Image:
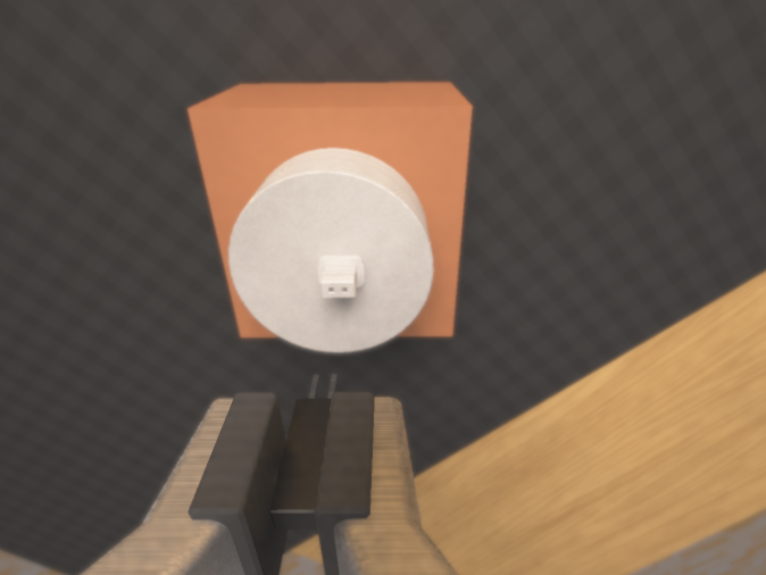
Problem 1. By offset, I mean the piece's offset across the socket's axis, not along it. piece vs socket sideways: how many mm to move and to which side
0.7 mm, left
